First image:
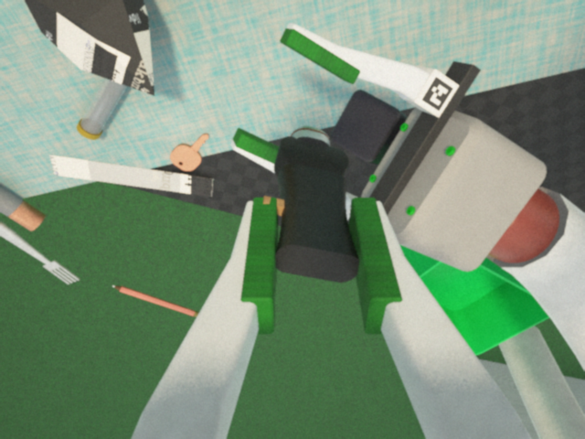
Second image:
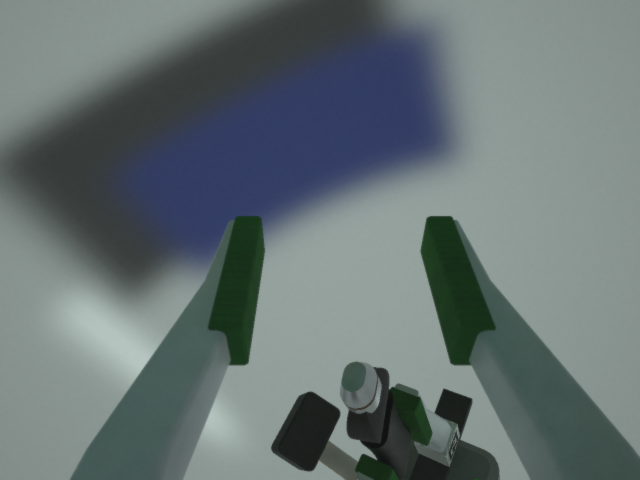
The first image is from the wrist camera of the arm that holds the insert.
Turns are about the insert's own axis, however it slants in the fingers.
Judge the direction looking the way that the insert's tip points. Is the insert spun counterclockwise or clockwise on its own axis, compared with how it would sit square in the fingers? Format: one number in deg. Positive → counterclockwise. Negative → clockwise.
-15
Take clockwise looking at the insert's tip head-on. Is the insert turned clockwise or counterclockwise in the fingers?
Counterclockwise
